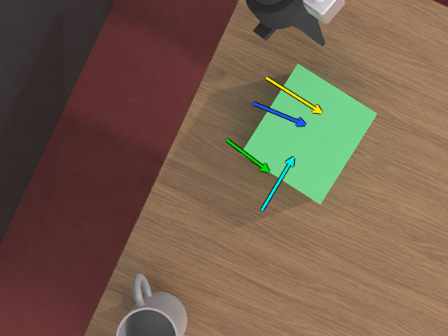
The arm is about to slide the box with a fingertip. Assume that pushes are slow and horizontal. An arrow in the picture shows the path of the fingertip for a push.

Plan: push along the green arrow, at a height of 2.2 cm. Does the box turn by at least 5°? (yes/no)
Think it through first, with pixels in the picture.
The push goes from (227, 140) to (267, 170).
In the picture, it goes mostly right.
The center of mass is at (306, 134).
The push's line passes below the center of mass.
Pushing right, below the center of mass, turns it counterclockwise.
Answer: yes
